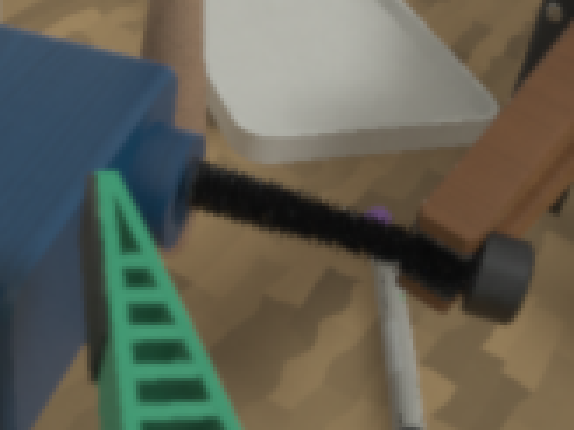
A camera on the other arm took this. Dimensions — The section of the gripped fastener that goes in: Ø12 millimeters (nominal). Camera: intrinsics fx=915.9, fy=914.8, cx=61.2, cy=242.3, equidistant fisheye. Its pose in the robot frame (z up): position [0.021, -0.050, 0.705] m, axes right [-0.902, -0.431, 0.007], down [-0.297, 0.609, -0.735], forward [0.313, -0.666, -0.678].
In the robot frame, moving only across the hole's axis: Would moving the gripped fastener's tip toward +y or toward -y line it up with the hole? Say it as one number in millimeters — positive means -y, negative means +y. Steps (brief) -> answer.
Move toward the bottom of the picture ≈ 2.5 mm, along [0.00, 0.64, -0.77]
Move away from the viewer ≈ 2.0 mm, along [0.00, -0.77, -0.64]
y: 2.5 × 0.64 + 2.0 × -0.77 = 0.1 mm
So: -0.1

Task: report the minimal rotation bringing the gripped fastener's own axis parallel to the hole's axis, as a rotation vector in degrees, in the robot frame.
[0, 0, -1]

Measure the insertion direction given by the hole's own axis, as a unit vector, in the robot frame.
[1.00, 0.00, 0.00]

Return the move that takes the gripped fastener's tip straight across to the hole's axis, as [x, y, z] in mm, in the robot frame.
[0.0, 0.1, -3.2]

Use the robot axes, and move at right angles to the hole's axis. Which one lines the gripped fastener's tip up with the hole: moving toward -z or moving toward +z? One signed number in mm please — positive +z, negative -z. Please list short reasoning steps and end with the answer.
Move toward the bottom of the picture ≈ 2.5 mm, along [0.00, 0.64, -0.77]
Move away from the viewer ≈ 2.0 mm, along [0.00, -0.77, -0.64]
z: 2.5 × -0.77 + 2.0 × -0.64 = -3.2 mm
So: -3.2

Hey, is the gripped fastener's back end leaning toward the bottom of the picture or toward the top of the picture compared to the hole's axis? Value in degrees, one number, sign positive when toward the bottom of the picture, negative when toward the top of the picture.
0

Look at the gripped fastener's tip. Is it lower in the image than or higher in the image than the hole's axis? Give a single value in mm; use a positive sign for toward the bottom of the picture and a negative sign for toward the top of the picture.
-2.5

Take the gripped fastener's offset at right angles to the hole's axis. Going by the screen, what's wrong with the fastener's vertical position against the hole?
It's high

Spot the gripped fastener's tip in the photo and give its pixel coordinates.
(194, 183)

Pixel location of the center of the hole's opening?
(185, 192)

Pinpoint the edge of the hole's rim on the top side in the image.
(194, 163)

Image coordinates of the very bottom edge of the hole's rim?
(177, 221)

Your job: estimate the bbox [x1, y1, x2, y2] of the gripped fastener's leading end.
[185, 158, 203, 208]

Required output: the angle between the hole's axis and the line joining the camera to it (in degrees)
78°

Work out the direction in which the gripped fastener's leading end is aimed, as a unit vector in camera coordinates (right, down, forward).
[-0.91, -0.29, 0.30]

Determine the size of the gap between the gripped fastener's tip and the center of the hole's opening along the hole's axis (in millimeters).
1.7 mm

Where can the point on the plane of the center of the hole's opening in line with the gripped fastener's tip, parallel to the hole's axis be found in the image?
(187, 181)
